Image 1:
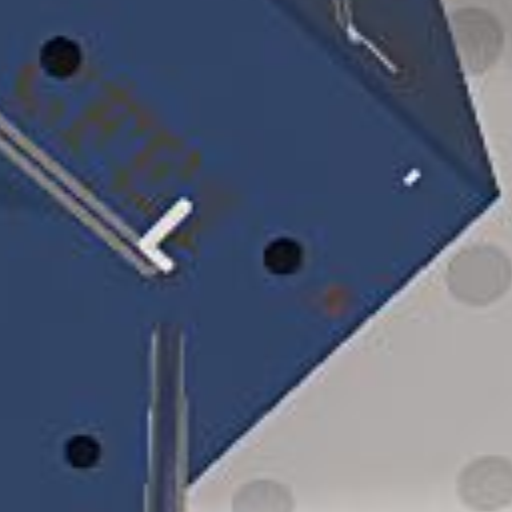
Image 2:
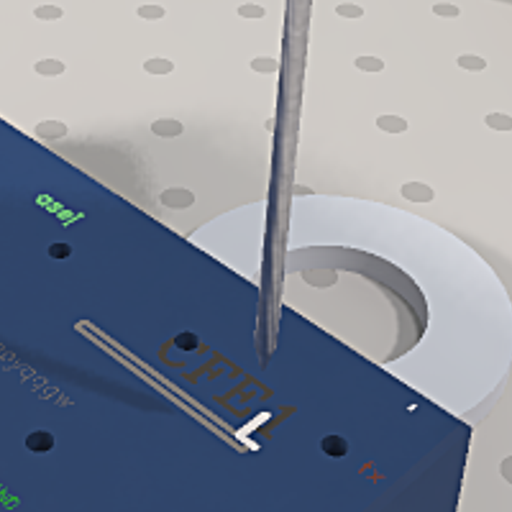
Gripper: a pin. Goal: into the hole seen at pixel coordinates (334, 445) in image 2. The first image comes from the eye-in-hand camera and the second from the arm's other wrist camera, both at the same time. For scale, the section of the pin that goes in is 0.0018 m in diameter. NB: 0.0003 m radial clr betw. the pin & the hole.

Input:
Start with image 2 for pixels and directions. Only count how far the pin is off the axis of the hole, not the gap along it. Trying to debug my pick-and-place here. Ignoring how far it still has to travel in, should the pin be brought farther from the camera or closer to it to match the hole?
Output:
Farther
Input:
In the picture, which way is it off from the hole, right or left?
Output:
left
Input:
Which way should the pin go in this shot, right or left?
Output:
It should go right.
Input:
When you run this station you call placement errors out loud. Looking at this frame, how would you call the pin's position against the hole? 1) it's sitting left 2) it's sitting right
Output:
1
